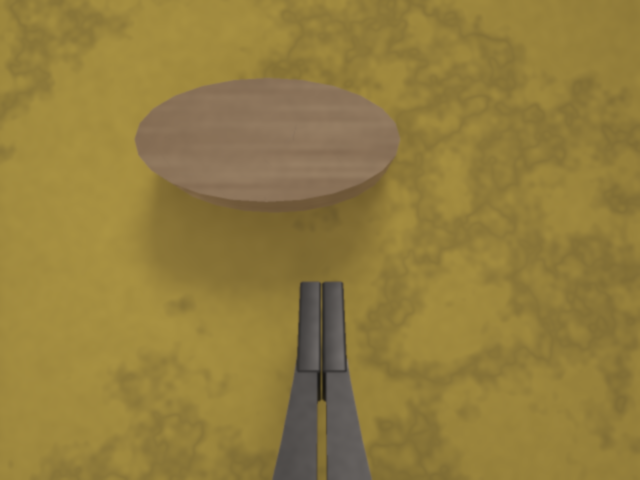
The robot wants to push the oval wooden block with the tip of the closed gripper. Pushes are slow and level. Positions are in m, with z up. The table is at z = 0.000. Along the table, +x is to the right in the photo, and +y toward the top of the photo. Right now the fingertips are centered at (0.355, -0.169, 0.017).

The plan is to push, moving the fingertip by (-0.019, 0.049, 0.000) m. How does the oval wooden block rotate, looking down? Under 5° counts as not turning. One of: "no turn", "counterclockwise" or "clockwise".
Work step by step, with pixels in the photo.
The push goes from (321, 299) to (268, 155).
In the photo, it goes mostly up.
The center of mass is at (271, 149). Projected to the push's height, it's at (269, 145).
The push's line passes through the center of mass.
Pushing up, through the center of mass, slides it with almost no turn.
Answer: no turn

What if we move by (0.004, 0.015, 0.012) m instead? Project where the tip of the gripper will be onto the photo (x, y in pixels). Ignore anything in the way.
(335, 252)

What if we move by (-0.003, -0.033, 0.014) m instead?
(312, 412)
